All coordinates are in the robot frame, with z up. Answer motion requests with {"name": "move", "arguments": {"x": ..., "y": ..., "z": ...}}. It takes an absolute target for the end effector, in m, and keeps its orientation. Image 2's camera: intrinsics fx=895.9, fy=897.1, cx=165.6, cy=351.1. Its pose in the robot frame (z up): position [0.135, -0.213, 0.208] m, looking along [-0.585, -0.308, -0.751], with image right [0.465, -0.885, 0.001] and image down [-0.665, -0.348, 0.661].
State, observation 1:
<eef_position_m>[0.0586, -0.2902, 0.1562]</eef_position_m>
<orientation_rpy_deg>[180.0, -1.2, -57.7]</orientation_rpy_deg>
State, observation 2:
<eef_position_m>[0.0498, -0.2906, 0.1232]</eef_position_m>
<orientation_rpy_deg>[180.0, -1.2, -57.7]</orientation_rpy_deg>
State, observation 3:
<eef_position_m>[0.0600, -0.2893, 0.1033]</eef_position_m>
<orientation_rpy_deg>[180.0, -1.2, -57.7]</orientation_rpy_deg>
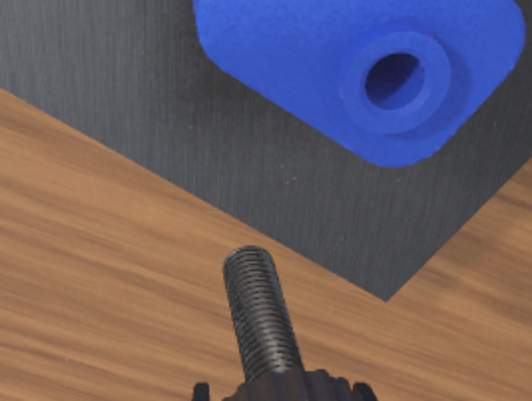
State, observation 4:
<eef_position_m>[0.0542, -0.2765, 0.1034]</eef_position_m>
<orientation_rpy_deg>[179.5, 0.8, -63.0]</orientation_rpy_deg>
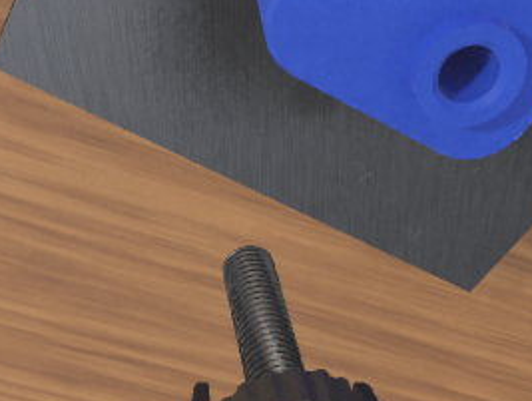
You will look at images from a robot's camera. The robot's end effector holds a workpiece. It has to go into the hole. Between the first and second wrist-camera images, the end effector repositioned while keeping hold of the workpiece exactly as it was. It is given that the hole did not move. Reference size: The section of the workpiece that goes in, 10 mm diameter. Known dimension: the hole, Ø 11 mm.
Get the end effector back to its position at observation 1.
{"name": "move", "arguments": {"x": 0.0586, "y": -0.2902, "z": 0.1562}}
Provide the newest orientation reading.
[179.5, 0.8, -63.0]
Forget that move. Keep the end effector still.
{"name": "move", "arguments": {"x": 0.0542, "y": -0.2765, "z": 0.1034}}
